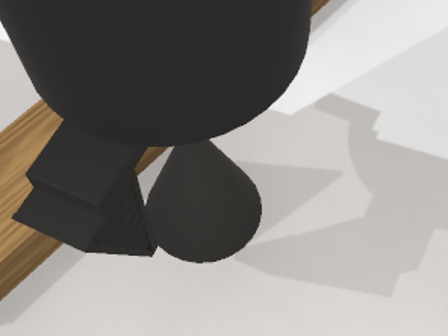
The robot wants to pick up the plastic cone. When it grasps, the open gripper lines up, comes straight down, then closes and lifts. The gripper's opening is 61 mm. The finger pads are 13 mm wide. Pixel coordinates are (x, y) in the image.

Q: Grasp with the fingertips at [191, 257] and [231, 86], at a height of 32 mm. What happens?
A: It's held firmly, and lifts cleanly.
